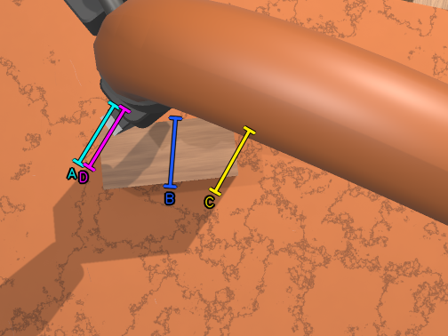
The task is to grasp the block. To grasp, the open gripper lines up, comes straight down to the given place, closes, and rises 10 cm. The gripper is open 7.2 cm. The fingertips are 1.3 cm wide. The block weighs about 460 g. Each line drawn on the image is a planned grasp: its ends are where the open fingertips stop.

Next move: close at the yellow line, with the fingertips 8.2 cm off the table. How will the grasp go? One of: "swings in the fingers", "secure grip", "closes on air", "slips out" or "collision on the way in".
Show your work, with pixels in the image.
Open fingertips: (215, 191) and (249, 130)
Way in: clear.
The fingers overlap it by 0.8 cm from their tips.
They meet a corner or a slope.
That's too steep for friction to hold.
Answer: slips out
